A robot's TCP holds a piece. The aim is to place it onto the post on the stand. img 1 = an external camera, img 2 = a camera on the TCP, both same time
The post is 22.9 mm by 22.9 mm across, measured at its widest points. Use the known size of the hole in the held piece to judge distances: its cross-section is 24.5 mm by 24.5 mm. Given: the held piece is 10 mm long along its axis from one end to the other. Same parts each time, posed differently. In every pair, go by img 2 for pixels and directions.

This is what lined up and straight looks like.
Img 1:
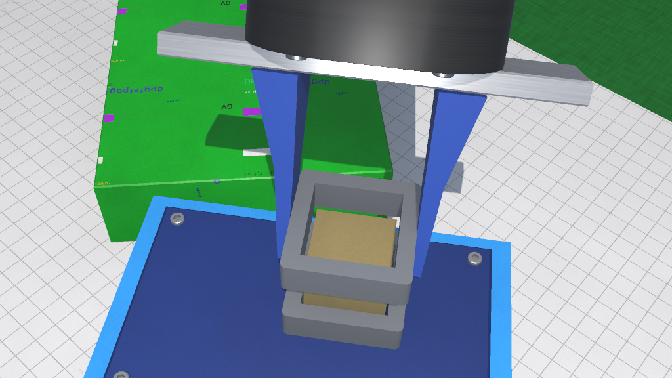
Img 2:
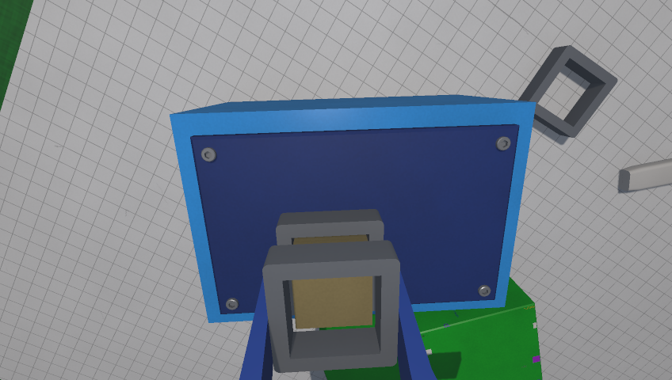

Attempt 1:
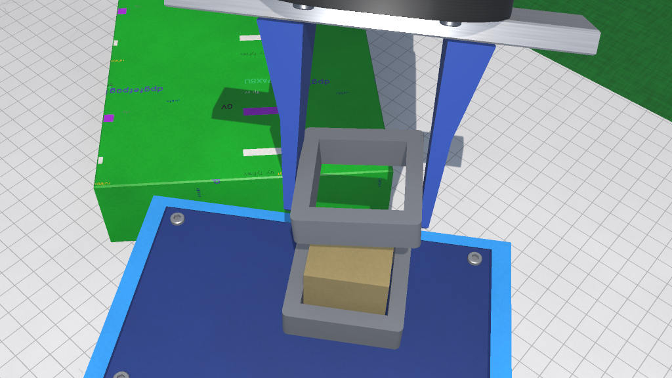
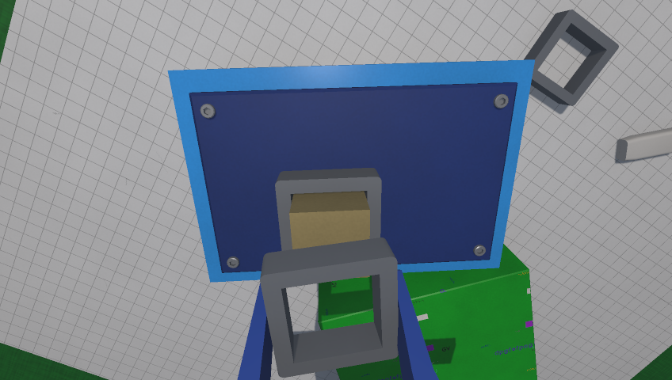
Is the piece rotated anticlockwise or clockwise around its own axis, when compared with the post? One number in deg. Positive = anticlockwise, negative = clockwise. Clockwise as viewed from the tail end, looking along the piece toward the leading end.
3
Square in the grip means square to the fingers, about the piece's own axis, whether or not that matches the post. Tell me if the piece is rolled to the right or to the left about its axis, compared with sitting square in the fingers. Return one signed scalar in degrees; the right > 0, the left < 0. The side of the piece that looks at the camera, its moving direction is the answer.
-3
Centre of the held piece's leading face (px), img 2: [330, 295]
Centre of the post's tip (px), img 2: [331, 246]
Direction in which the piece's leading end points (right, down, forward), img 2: [-0.13, -0.35, 0.93]

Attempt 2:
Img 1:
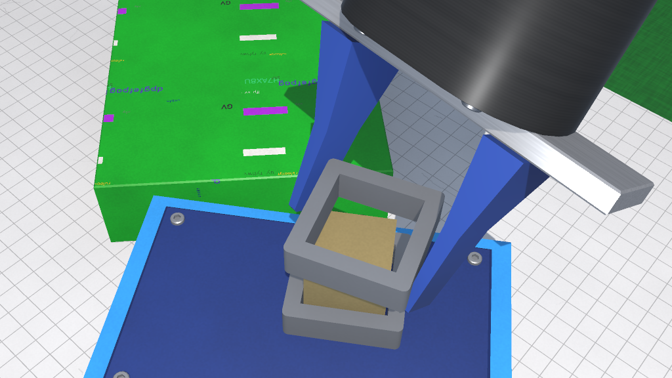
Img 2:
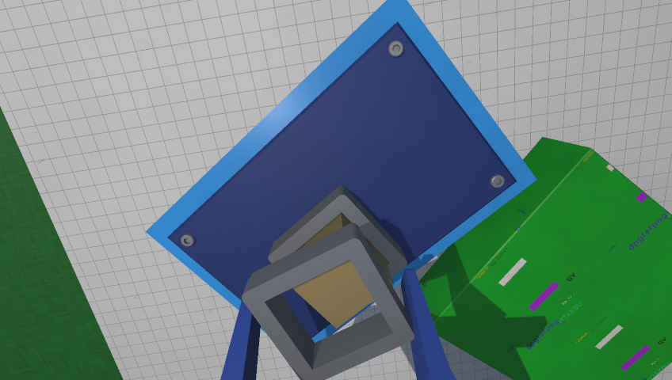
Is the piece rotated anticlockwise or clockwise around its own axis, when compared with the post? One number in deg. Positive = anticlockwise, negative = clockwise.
-13
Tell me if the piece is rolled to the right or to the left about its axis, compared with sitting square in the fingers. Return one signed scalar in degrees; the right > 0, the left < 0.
-27
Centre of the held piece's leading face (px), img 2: [330, 294]
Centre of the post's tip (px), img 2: [339, 282]
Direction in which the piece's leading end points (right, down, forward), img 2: [-0.01, -0.28, 0.96]

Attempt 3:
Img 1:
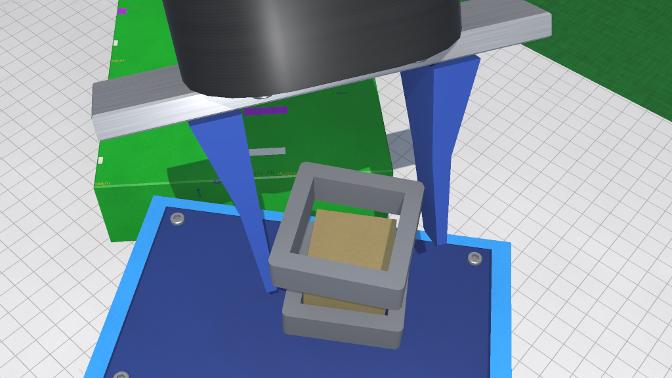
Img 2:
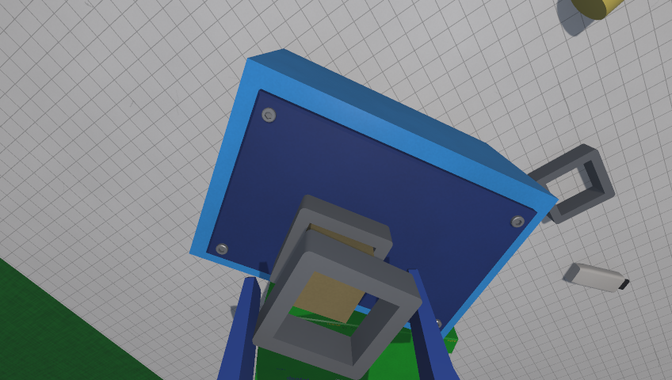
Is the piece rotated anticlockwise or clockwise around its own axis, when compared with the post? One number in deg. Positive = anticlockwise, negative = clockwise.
-5
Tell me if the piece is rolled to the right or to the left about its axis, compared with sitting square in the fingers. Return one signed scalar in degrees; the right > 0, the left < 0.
30
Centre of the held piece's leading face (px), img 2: [334, 295]
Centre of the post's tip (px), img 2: [327, 288]
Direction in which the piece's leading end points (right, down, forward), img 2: [-0.03, -0.41, 0.91]
